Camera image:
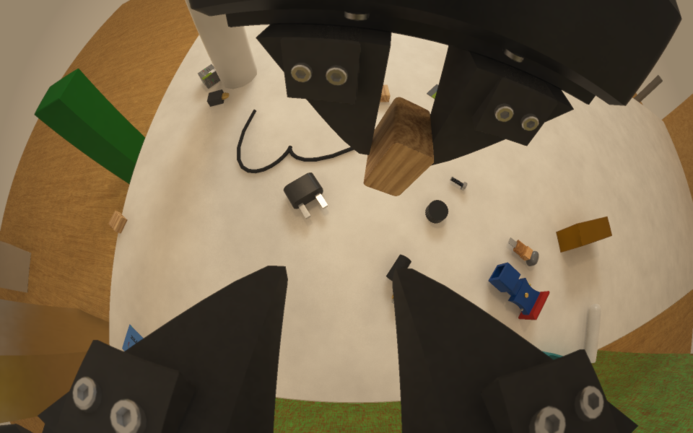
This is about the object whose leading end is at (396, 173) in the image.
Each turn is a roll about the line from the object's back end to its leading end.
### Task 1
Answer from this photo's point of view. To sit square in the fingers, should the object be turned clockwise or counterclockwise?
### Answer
counterclockwise
